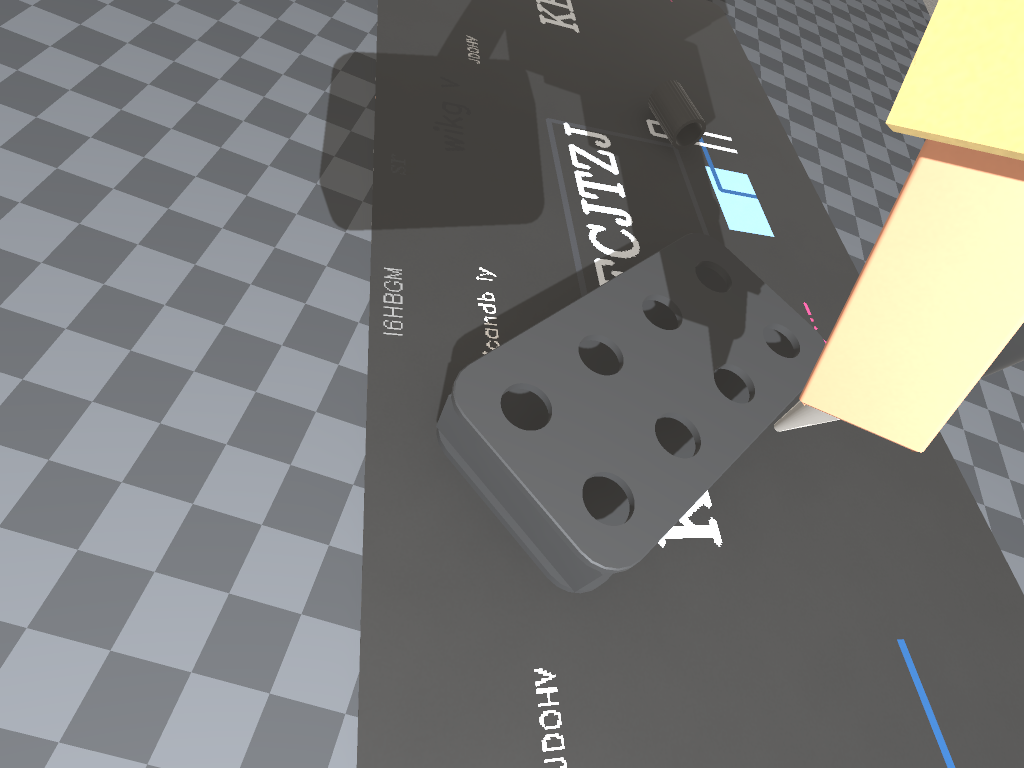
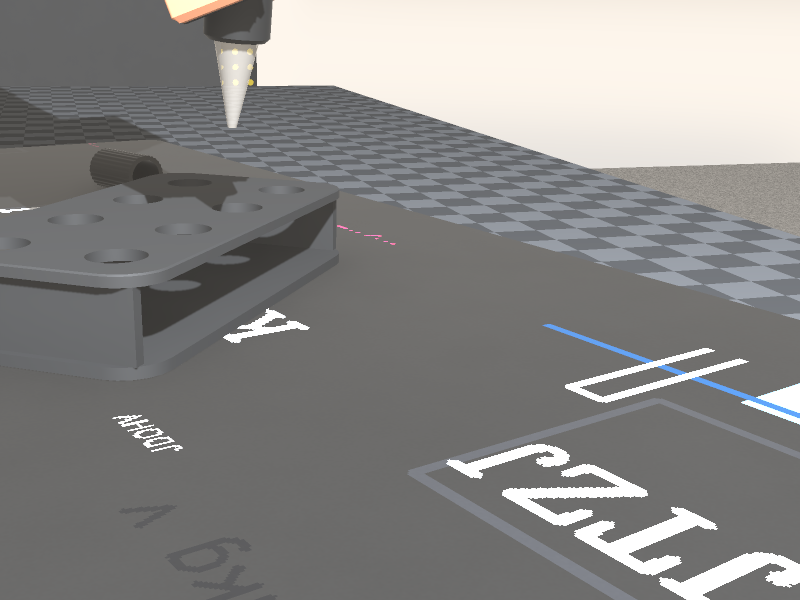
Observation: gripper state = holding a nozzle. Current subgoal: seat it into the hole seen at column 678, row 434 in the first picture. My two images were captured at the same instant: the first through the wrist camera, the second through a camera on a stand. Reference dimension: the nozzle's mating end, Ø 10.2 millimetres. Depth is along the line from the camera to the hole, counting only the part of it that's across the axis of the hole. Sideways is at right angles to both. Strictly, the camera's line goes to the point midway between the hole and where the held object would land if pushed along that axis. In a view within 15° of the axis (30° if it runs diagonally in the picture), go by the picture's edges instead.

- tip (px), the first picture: (777, 427)
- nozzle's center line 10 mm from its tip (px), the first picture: (810, 411)
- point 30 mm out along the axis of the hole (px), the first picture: (745, 376)
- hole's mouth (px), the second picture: (183, 229)
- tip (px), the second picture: (232, 127)
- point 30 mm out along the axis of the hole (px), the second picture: (178, 104)
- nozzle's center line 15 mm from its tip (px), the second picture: (235, 62)
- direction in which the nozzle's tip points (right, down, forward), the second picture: [-0.11, 0.93, 0.35]
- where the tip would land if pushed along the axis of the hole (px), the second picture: (234, 233)
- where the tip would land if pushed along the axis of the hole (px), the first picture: (715, 471)
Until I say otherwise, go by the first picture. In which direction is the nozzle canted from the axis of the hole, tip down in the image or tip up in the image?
up
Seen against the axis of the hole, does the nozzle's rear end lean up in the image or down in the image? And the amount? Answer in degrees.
6 degrees down
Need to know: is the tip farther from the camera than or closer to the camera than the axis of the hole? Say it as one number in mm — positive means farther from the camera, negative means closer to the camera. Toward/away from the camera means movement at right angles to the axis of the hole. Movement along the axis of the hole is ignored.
1.8
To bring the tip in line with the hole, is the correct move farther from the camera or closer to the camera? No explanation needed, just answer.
closer
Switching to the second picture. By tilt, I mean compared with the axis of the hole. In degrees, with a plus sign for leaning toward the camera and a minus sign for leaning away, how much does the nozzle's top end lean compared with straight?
+5°
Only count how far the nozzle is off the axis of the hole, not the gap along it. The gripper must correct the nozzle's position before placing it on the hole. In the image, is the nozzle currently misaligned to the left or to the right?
To the right
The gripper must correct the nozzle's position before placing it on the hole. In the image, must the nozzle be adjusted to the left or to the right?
To the left
